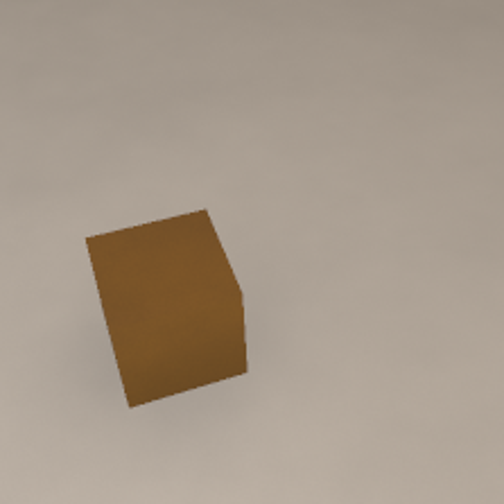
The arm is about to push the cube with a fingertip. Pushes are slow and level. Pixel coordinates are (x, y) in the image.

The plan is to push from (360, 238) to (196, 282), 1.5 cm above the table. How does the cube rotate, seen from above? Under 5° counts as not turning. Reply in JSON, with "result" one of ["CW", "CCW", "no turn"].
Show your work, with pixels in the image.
In the image, it goes mostly left.
The center of mass is at (168, 307). Projected to the push's height, it's at (169, 314).
The push's line passes above the center of mass.
Pushing left, above the center of mass, turns it counterclockwise.
Answer: {"result": "CCW"}
